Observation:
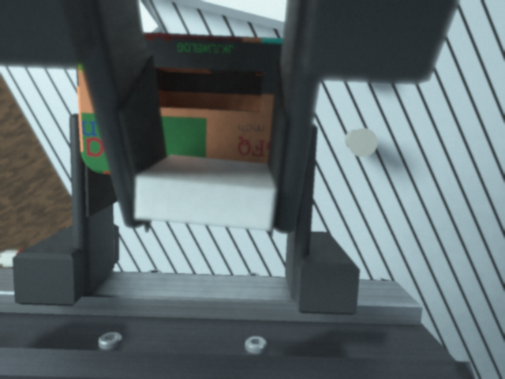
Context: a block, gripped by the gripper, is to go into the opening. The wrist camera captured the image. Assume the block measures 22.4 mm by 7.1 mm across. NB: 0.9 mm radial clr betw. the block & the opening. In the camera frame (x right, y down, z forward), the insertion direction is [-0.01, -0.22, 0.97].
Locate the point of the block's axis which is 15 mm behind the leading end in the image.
x=212, y=188
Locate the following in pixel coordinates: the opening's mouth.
x=208, y=89
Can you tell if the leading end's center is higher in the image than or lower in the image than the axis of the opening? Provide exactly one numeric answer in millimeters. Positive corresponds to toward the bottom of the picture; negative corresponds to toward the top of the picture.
19.1
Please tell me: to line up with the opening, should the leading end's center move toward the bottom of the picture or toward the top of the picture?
up
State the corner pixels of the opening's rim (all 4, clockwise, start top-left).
x=154, y=66, x=263, y=71, x=261, y=112, x=155, y=107
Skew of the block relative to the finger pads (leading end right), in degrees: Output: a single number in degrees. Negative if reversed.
0
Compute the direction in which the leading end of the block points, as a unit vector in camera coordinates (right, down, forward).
[-0.01, -0.22, 0.97]
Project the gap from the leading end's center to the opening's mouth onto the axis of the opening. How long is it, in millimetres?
Hard to tell when looking along the axis: probably 0 to 3 mm. A side view would help.
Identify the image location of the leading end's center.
x=218, y=174
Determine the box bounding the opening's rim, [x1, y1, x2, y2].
[154, 66, 263, 112]
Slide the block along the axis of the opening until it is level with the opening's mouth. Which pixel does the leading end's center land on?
x=218, y=173
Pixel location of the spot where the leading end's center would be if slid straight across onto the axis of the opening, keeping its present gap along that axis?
x=208, y=89
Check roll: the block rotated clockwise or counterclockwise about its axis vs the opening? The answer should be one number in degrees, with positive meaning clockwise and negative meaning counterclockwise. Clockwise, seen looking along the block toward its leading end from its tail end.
3
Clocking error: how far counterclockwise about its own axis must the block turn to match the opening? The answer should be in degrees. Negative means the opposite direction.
3
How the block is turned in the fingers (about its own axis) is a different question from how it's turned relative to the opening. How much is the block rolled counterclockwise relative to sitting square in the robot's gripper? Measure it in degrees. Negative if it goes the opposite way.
-3
